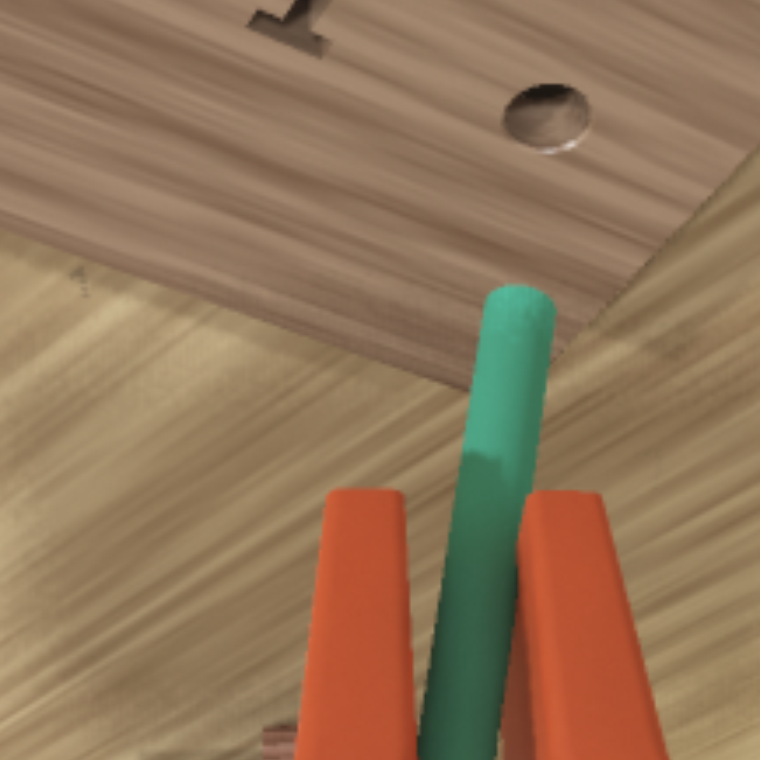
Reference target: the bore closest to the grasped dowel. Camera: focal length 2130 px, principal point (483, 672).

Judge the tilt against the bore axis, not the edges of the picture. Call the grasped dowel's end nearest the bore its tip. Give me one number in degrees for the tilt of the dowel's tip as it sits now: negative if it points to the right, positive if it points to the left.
-11.0°
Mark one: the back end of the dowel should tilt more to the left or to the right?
right
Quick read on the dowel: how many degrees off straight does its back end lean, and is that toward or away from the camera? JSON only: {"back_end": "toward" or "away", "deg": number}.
{"back_end": "away", "deg": 3.2}
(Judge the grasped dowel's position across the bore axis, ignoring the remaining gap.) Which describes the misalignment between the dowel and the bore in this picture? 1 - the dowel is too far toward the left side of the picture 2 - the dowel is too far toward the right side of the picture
1
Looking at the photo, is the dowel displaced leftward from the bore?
Yes
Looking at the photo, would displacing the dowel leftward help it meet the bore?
No
